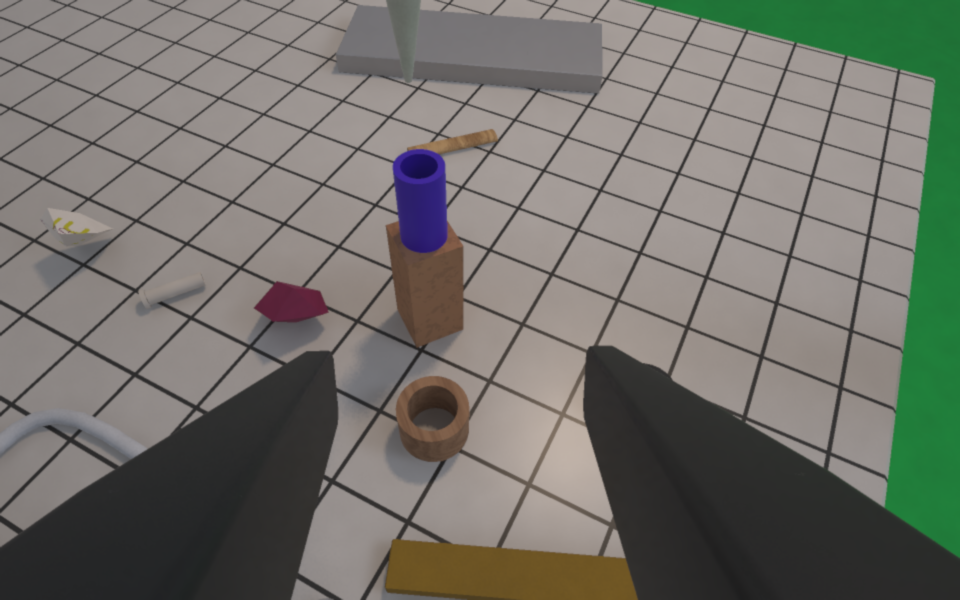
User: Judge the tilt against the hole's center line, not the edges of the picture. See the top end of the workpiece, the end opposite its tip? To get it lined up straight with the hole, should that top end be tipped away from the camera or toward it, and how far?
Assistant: Away from the camera, 4 degrees.

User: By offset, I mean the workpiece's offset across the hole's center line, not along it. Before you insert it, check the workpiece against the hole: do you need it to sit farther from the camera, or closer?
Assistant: Farther

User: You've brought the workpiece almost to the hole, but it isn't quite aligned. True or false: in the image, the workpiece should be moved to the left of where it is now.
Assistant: False

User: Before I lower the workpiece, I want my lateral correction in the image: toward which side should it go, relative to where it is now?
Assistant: The right.
